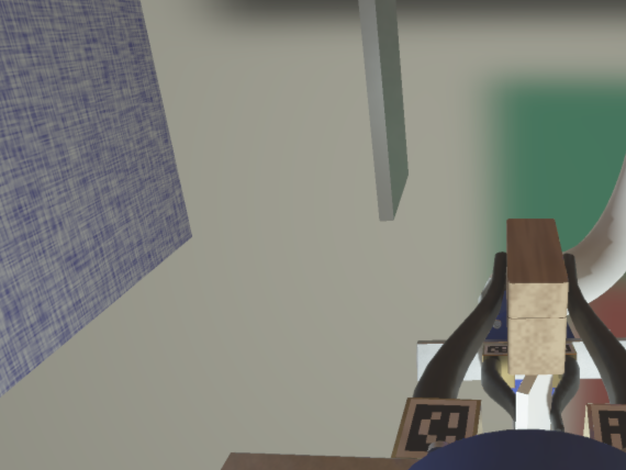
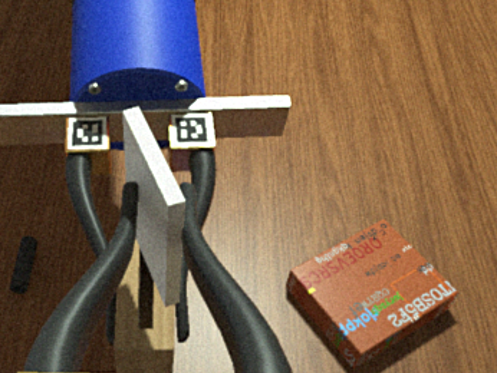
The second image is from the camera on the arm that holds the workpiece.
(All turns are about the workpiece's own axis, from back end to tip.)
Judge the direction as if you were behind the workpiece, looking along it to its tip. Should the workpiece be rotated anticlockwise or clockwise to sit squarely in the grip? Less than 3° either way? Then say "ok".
clockwise
